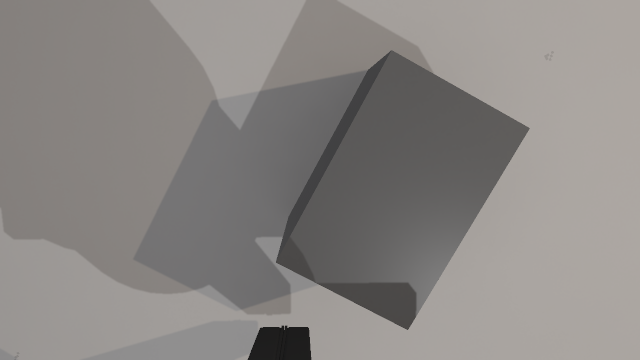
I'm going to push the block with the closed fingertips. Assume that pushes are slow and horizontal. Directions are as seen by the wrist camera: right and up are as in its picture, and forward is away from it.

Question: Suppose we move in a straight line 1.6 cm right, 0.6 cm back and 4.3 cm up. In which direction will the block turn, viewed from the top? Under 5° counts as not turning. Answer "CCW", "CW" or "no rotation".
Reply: CW

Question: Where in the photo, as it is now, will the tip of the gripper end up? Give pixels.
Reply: (340, 194)

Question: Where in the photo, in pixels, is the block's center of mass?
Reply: (385, 181)

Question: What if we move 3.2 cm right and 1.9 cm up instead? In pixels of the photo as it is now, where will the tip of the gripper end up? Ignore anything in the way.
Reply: (395, 277)
